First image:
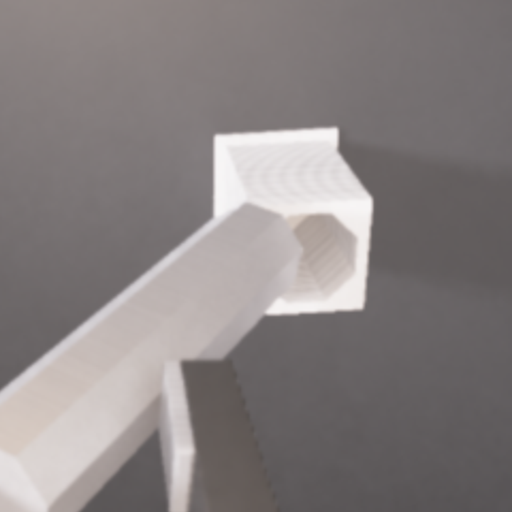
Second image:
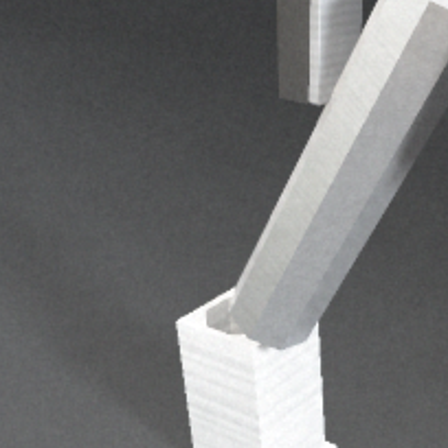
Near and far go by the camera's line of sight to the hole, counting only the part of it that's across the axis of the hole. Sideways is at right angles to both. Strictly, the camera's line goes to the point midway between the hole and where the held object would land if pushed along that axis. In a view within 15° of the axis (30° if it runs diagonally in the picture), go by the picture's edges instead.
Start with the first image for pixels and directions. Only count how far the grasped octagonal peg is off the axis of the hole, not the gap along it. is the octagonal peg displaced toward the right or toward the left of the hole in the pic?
toward the left
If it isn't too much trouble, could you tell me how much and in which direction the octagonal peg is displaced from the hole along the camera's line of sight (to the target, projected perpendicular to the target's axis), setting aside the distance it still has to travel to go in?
8.6 mm toward the camera
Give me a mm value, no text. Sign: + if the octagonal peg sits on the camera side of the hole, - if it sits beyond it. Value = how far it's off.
8.6
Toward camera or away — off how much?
8.6 mm toward the camera.
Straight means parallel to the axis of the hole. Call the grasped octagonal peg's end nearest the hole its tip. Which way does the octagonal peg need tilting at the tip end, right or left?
Left
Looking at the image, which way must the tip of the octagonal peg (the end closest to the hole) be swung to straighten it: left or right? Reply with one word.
left
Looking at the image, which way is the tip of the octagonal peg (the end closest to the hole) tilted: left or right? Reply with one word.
right
